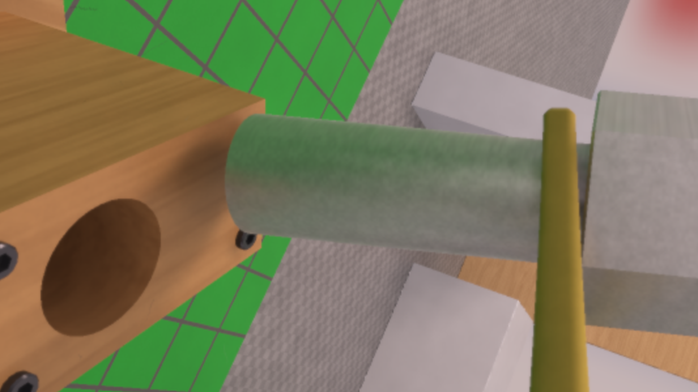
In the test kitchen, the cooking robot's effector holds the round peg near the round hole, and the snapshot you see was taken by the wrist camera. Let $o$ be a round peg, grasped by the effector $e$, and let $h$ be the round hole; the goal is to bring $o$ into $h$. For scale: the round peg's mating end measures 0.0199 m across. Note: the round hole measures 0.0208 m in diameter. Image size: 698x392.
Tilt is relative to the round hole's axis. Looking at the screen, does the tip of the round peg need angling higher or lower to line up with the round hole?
Higher
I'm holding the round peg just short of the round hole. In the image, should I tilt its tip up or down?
Up
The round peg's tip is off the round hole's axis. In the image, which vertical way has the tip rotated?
Down
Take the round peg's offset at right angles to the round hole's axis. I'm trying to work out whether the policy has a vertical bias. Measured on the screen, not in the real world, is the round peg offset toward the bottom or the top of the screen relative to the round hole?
Top
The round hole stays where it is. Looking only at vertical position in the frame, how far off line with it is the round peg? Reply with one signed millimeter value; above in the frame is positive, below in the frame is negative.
+21.1 mm
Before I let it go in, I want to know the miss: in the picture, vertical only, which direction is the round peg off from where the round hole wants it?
Up
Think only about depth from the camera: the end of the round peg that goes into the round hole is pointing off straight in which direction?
Toward the camera
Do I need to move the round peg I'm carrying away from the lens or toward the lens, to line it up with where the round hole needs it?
I need to move it toward the lens.
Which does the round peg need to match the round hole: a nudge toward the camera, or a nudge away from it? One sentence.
It needs a nudge toward the camera.
